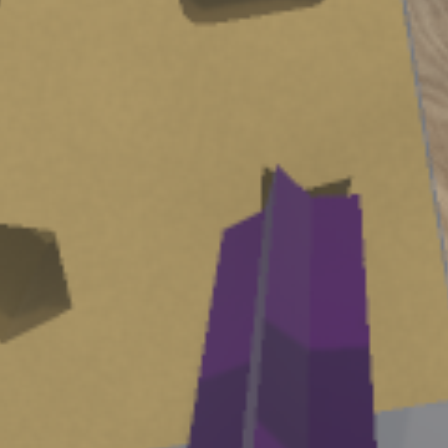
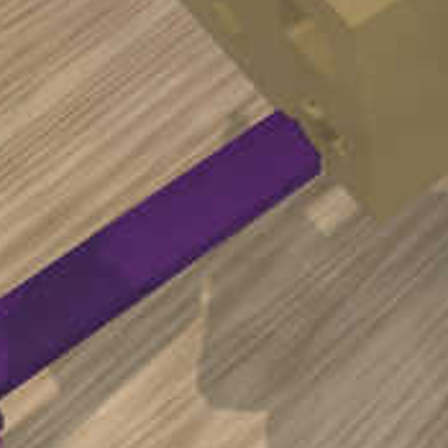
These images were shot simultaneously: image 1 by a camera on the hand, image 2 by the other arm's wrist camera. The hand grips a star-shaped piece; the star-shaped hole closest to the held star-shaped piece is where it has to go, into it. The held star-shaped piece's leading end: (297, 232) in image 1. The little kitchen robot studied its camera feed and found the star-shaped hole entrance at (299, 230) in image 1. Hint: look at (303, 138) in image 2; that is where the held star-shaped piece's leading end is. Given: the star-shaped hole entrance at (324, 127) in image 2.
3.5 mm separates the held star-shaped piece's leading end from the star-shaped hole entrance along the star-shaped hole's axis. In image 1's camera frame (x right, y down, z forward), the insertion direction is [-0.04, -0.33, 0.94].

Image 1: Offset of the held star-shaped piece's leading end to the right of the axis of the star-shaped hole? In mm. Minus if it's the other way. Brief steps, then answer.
Tip at (297, 232), star-shaped hole at (299, 230)
Gap along the axis ≈ 3.5 mm
Pushed straight in, it lands at (297, 219)
Its miss has a component of 1.4 px to the left
Scale that way ≈ 12.75 px/mm
Offset = 1.4 / 12.75 = 0.1 mm
Final answer: -0.1

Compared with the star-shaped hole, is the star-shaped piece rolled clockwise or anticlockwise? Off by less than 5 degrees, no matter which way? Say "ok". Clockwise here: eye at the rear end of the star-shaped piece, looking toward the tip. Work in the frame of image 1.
clockwise

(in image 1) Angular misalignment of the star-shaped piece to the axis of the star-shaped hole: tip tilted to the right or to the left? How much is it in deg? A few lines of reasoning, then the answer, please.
Tip at (297, 232)
30 mm back along its center line: (290, 395)
If it were straight, that would be at (298, 377)
The difference has a component of 7.8 px to the left
At about 16.59 px/mm, that's 7.8 / 16.59 = 0.5 mm
Its rear end leans asin(0.5 / 30) = 1° that way, so its tip points to the right
Final answer: right, 1 degree

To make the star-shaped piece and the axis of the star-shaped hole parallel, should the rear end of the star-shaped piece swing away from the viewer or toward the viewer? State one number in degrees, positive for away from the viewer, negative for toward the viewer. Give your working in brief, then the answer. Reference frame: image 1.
Tip at (297, 232)
30 mm back along its center line: (290, 395)
If it were straight, that would be at (298, 377)
The difference has a component of 18.2 px away from the viewer
At about 15.38 px/mm, that's 18.2 / 15.38 = 1.2 mm
Its rear end leans asin(1.2 / 30) = 2° that way, so its tip points toward the viewer
Final answer: -2
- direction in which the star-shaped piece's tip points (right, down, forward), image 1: [-0.02, -0.37, 0.93]
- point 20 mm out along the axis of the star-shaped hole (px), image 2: (206, 210)
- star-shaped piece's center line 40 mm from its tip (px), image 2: (51, 313)
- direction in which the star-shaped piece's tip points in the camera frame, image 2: [0.79, -0.56, 0.23]
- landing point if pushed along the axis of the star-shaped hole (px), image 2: (324, 124)
